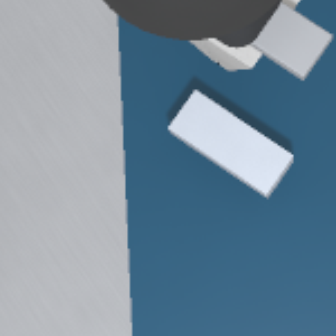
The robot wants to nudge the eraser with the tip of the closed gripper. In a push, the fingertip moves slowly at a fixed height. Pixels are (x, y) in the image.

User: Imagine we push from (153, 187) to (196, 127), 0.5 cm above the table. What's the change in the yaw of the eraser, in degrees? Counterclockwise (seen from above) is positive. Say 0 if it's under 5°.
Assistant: -25
